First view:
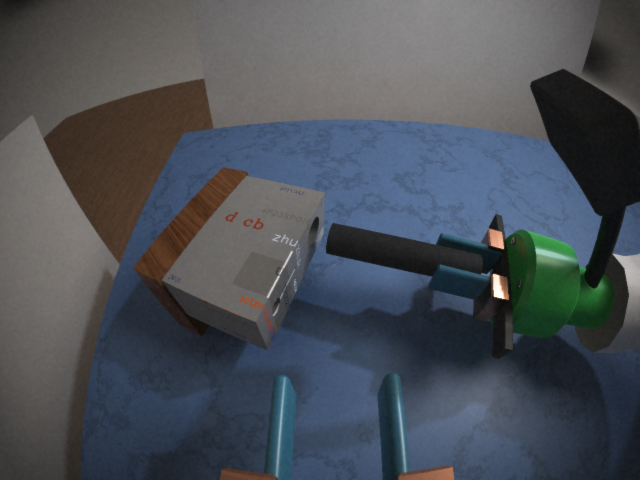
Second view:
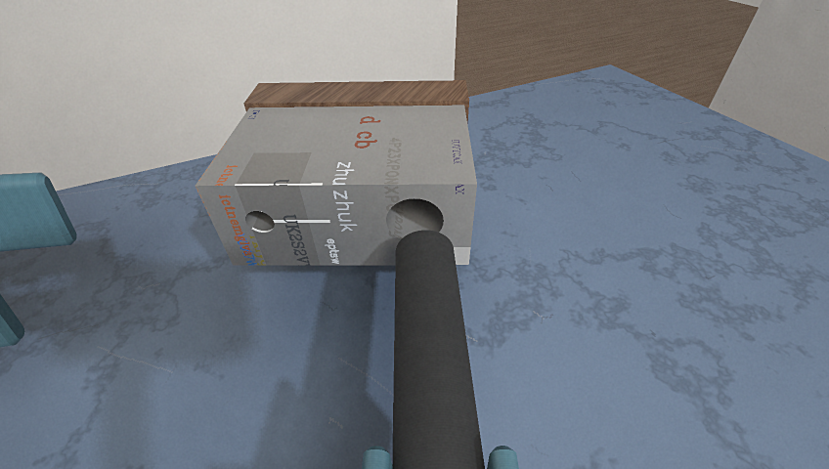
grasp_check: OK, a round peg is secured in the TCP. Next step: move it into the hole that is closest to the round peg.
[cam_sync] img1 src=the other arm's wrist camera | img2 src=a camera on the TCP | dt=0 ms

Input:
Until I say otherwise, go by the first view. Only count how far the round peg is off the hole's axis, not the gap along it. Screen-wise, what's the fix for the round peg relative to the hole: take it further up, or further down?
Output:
Take it further up on the screen.

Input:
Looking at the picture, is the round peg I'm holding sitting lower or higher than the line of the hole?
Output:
lower

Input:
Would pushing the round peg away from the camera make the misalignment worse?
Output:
Yes

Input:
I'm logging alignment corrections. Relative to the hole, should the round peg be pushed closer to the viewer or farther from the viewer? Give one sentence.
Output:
It should be pushed closer to the viewer.

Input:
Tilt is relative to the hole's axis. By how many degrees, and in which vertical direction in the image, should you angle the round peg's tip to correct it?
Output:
3° up

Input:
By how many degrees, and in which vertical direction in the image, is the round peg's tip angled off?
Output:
3° down
